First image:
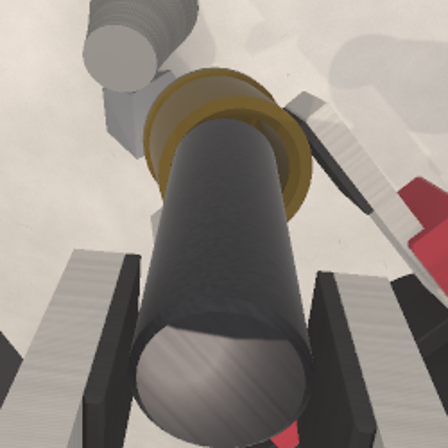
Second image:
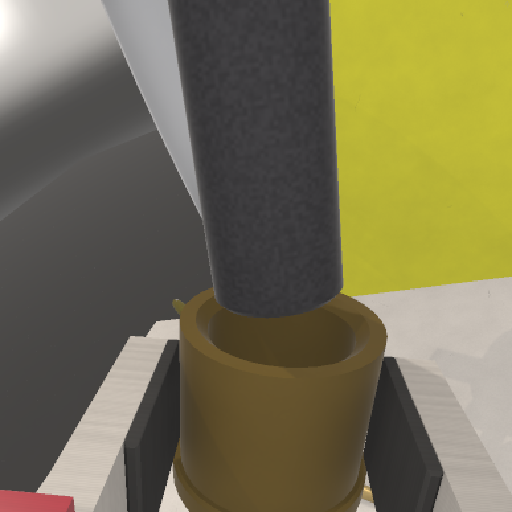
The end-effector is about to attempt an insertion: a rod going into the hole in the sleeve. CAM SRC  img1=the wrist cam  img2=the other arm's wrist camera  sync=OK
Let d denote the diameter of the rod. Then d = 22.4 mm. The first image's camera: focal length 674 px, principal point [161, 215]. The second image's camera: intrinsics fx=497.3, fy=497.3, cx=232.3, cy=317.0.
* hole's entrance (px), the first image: [235, 173]
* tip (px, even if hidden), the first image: [224, 166]
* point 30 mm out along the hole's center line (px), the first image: [266, 220]
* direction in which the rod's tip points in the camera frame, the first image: [0.09, -0.41, 0.91]
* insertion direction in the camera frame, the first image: [-0.08, -0.34, 0.94]
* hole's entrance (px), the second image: [282, 320]
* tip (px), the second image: [278, 294]
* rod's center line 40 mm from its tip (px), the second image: [252, 37]
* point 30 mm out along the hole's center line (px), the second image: [300, 135]
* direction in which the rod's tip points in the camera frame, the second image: [0.13, 0.91, 0.40]
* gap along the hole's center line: 3 mm
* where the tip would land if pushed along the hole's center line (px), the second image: [277, 308]
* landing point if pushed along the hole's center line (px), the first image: [221, 162]
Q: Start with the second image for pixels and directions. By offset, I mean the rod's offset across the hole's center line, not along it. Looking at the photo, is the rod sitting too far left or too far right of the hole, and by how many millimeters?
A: Too far left, 1 mm
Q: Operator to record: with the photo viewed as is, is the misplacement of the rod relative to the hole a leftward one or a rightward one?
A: Leftward
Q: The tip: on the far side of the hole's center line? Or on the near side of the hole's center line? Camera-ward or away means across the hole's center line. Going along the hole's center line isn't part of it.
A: far side
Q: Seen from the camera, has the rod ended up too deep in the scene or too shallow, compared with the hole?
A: Too deep
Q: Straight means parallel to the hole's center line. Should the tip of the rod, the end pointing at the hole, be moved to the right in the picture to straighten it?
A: No
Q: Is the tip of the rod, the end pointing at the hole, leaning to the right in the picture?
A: Yes
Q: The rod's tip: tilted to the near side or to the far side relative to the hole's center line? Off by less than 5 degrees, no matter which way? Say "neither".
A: neither
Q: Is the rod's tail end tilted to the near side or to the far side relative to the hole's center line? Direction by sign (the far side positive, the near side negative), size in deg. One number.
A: +3
